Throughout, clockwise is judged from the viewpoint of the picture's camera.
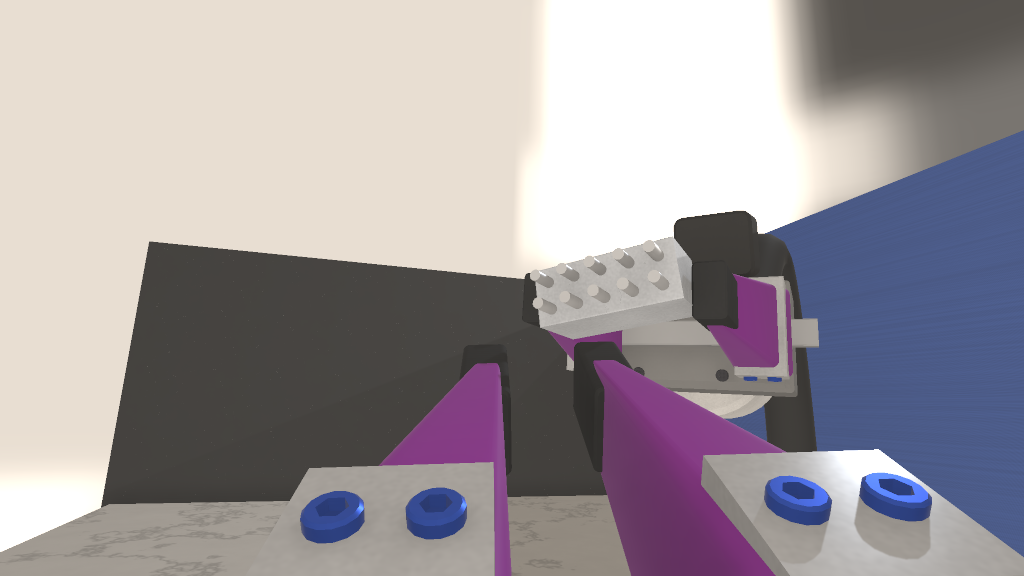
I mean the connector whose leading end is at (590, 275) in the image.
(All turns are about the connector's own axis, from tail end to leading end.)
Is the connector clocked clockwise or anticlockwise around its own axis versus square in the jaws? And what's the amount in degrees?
10.1° anticlockwise
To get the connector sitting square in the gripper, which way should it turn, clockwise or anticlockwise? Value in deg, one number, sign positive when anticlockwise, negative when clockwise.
-10.1
